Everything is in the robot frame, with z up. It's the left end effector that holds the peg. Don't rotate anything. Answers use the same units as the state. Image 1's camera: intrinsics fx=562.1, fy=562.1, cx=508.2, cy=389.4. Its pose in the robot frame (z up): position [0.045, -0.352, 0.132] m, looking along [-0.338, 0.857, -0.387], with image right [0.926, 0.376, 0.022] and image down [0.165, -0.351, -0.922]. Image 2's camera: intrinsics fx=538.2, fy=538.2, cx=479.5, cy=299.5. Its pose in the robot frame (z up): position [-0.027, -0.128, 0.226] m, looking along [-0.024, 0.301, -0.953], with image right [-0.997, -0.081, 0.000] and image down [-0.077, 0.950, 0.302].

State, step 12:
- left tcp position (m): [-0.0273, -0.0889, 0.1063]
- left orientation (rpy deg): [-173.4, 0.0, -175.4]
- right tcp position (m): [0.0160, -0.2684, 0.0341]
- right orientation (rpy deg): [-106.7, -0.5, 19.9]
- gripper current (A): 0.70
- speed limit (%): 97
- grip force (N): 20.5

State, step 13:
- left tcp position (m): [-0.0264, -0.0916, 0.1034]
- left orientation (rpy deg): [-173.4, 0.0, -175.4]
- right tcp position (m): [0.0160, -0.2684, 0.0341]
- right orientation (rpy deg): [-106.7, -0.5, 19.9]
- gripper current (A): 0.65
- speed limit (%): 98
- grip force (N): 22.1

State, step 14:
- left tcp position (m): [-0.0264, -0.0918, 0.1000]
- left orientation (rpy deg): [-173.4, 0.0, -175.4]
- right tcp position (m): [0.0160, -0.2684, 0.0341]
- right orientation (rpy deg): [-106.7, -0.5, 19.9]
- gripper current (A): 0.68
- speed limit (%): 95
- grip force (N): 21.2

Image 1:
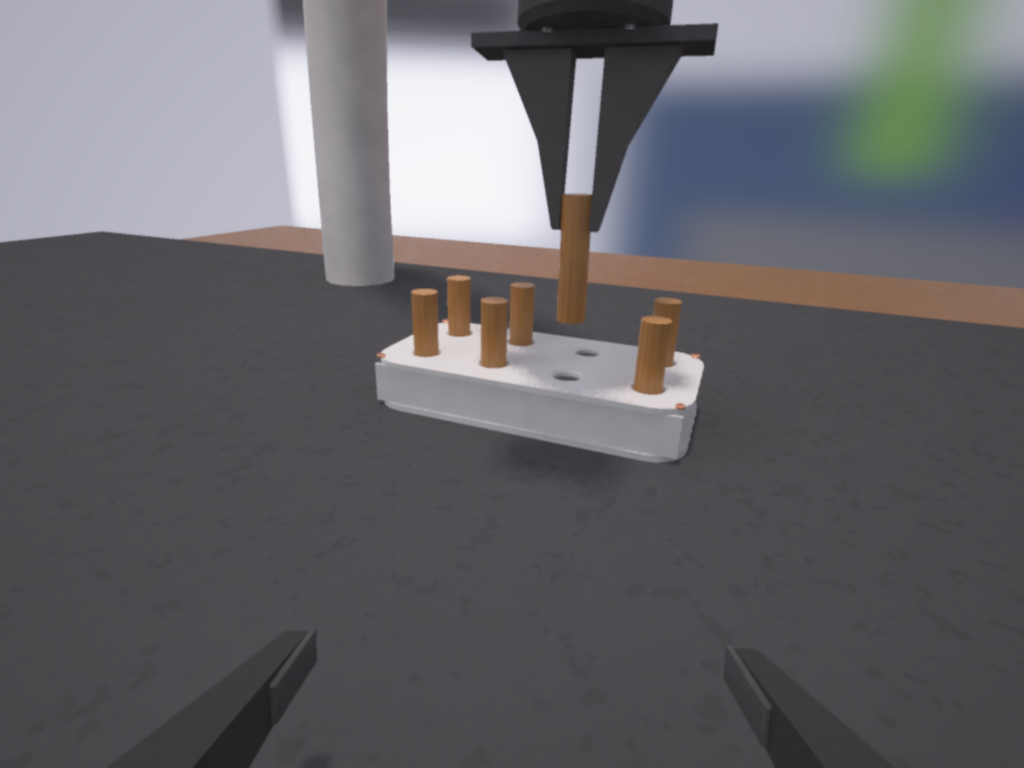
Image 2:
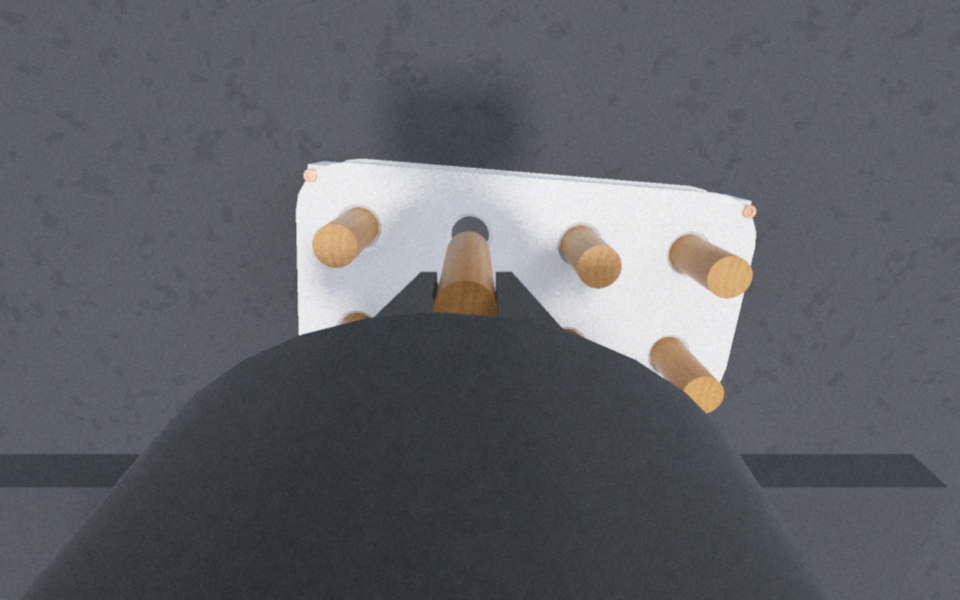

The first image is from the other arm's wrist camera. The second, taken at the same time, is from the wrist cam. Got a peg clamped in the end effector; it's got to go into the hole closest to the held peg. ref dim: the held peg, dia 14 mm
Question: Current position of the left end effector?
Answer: [-0.0264, -0.0918, 0.1000]
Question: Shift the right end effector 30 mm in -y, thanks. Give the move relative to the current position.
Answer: [0.0000, -0.0300, 0.0000]
